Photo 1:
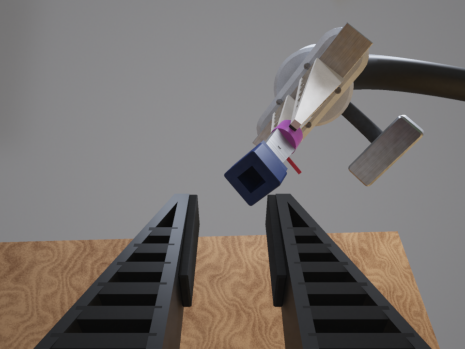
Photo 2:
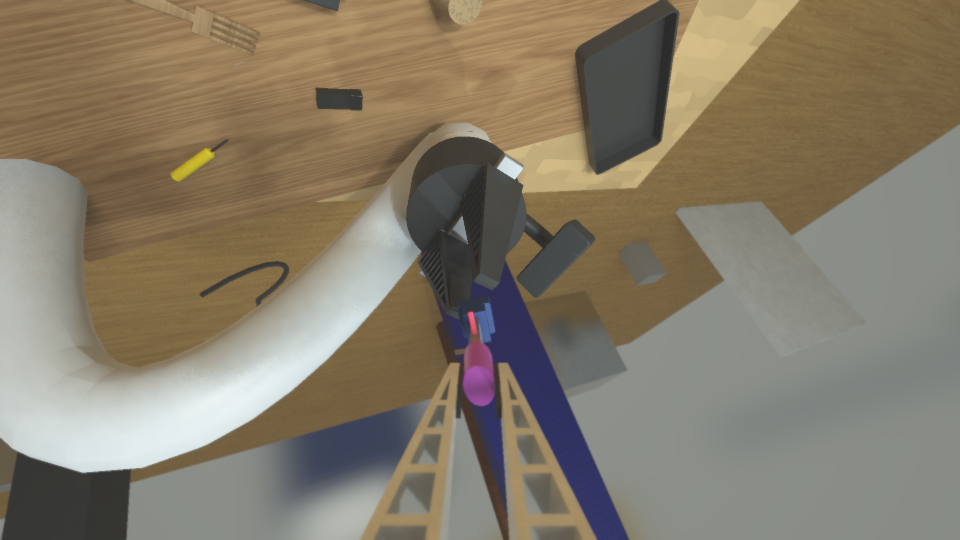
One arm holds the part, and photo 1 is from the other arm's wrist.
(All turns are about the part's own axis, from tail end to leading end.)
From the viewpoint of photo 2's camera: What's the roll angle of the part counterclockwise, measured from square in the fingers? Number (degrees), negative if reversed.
11
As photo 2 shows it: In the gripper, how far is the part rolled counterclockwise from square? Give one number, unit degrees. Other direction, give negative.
11
